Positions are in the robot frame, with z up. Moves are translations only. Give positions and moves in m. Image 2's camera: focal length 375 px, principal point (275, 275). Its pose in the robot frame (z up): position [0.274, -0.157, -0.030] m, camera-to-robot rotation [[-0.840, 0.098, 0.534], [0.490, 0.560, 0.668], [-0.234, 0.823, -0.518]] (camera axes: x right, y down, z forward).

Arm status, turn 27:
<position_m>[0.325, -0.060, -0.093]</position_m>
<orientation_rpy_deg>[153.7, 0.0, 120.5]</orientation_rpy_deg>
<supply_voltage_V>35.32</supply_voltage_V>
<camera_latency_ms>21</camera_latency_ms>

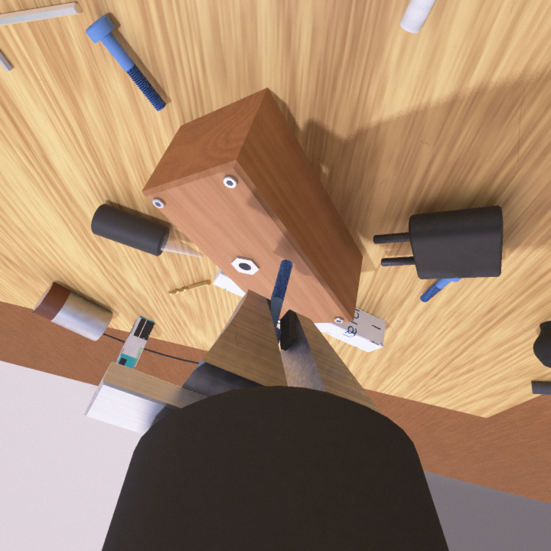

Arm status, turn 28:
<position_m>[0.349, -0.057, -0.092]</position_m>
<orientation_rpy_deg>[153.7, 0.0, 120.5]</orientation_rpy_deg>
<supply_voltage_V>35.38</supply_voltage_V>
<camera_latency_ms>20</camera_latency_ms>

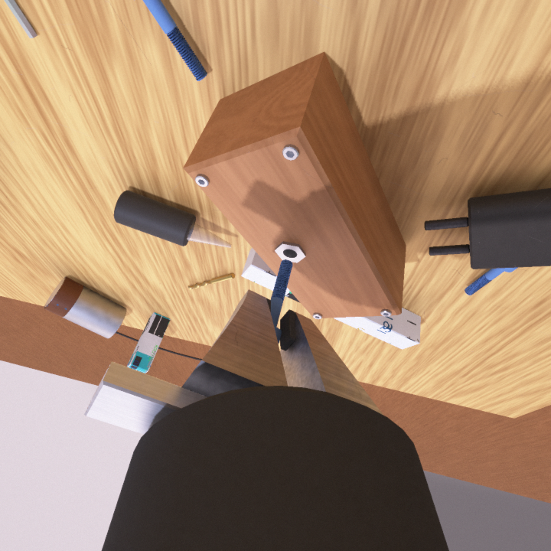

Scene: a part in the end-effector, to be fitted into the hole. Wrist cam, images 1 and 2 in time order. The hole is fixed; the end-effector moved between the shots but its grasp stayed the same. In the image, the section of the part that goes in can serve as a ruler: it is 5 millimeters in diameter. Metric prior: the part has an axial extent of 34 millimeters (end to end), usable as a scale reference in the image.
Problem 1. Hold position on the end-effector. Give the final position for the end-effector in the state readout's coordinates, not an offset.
[0.349, -0.057, -0.092]
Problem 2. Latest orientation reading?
[153.7, 0.0, 120.5]
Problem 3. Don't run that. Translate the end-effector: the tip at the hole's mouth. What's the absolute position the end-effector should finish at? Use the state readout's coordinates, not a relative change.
[0.348, -0.058, -0.096]
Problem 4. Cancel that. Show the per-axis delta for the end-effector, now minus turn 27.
[0.024, 0.003, 0.001]
